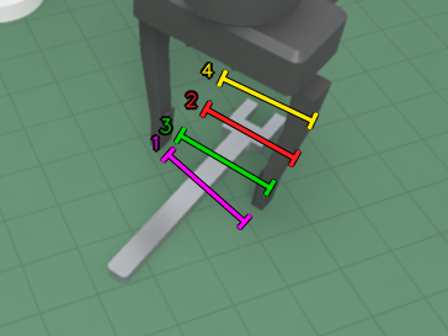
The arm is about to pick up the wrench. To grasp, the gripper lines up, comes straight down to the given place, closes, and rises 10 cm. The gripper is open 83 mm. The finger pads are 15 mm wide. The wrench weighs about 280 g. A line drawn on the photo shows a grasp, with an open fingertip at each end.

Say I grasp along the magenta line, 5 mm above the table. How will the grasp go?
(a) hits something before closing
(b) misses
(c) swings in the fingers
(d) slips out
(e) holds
e
